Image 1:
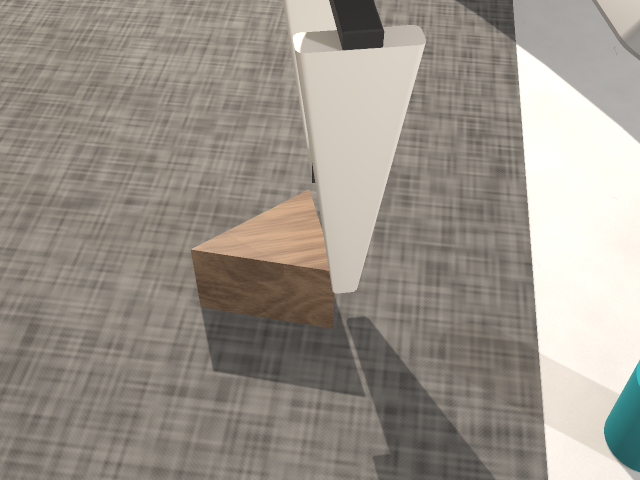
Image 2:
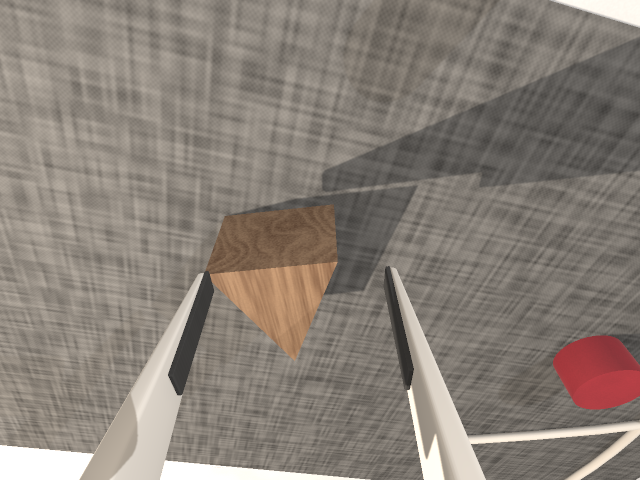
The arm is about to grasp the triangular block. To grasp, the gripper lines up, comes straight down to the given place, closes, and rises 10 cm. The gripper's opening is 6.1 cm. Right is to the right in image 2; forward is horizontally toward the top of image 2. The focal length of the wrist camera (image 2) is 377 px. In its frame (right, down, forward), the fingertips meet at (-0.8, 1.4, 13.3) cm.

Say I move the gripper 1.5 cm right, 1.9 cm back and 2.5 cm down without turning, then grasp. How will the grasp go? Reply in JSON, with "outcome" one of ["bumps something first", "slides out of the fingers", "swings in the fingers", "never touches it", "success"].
{"outcome": "bumps something first"}

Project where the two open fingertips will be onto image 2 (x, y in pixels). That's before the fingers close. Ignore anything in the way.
(266, 274) and (406, 270)

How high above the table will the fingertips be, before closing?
2.6 cm
